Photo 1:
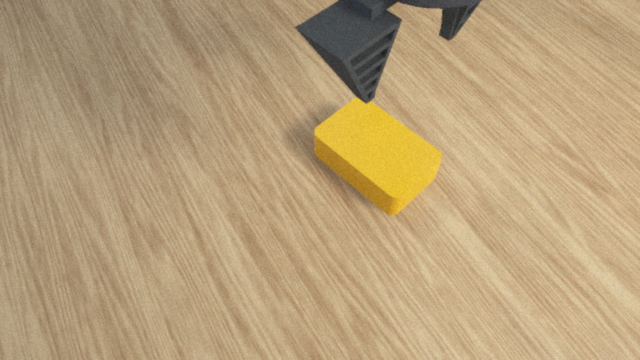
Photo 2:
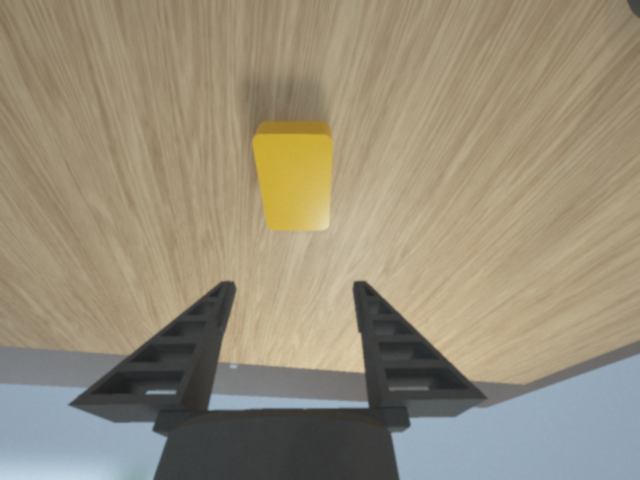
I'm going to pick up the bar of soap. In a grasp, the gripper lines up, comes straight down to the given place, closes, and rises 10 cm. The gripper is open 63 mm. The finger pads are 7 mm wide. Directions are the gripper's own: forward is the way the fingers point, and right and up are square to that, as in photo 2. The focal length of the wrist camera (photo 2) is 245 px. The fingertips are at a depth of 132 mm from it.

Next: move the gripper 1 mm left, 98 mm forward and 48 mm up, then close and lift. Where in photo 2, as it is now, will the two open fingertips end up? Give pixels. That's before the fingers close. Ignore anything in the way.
(251, 126) and (343, 128)

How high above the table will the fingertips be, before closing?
4 mm

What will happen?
It's held firmly, and lifts cleanly.

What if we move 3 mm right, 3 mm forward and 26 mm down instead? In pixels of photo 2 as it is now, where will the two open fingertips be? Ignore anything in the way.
(250, 305) and (351, 304)

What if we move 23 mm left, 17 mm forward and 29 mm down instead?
(215, 290) and (310, 290)

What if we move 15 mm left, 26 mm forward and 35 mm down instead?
(233, 283) and (322, 283)

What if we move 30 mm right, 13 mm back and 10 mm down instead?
(292, 315) and (409, 315)
